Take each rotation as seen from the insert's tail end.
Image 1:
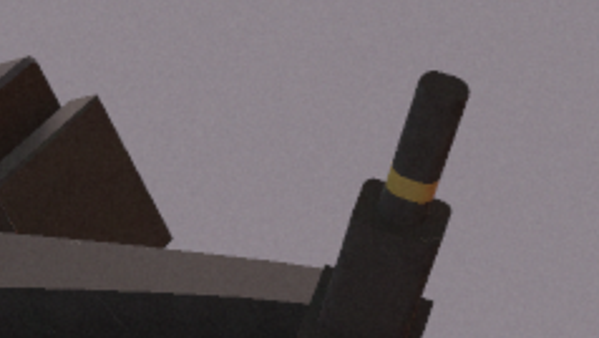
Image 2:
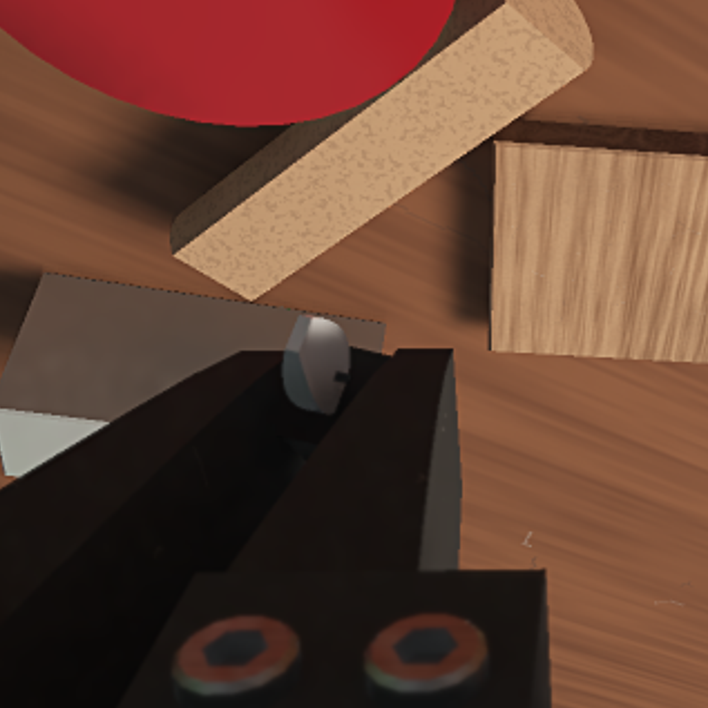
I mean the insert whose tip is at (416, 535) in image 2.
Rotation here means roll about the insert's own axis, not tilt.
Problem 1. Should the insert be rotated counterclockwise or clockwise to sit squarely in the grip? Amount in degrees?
counterclockwise, 15 deg
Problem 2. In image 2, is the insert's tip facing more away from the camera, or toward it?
away
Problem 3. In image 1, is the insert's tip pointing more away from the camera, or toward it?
toward
